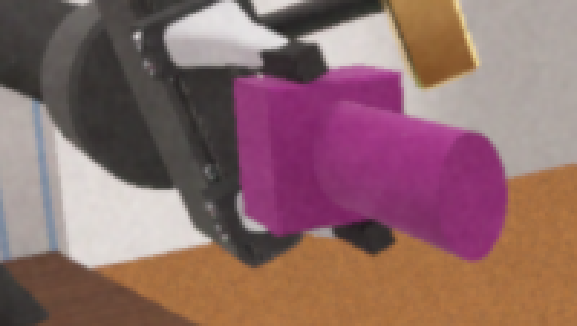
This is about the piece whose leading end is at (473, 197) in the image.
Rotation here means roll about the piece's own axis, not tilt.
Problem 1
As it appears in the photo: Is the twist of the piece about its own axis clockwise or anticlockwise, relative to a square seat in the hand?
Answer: Clockwise

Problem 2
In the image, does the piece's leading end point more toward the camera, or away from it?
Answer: Toward

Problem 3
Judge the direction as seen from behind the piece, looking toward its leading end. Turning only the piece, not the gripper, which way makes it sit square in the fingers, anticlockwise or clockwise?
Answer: Clockwise

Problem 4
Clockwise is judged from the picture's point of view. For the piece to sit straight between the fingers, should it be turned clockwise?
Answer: No

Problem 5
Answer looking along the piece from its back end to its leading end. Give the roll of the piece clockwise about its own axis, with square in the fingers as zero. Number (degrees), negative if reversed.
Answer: -19
